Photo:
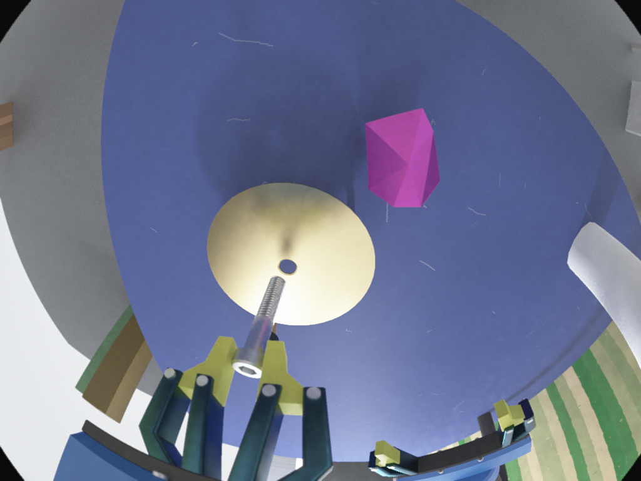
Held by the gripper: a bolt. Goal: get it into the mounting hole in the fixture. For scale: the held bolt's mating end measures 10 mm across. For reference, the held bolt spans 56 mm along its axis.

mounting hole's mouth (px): (287, 267)
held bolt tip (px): (278, 281)
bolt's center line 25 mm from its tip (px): (266, 315)
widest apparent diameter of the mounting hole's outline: 18 px
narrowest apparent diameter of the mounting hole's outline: 14 px
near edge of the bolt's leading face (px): (279, 275)
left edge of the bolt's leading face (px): (270, 278)
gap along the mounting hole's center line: 12 mm
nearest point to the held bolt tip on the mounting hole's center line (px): (284, 280)
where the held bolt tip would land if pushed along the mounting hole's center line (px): (281, 269)
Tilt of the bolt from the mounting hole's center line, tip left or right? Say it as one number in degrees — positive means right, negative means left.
3
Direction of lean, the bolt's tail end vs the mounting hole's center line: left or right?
left
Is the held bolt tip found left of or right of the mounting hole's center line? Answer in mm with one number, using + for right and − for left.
-3
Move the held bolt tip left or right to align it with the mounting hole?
right
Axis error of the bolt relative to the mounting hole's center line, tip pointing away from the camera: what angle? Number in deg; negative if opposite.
-5
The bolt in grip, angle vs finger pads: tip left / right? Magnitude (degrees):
6° right
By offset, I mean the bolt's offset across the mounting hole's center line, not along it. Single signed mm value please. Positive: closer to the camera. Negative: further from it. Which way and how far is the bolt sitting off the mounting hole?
-2
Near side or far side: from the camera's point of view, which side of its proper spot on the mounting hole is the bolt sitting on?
Far side
